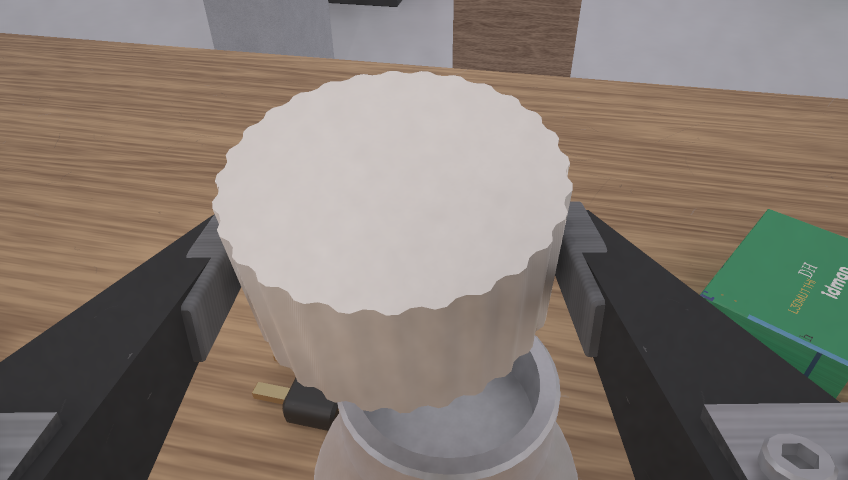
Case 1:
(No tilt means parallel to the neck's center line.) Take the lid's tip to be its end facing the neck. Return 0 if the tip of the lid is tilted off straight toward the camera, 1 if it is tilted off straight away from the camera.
1
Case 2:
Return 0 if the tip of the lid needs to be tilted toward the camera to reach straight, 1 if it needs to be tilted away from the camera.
0
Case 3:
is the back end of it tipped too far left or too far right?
left
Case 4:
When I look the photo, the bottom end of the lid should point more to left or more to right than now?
left
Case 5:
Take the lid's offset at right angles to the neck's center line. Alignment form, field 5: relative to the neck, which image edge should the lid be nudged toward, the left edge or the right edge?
Right edge
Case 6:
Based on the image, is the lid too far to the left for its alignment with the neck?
Yes
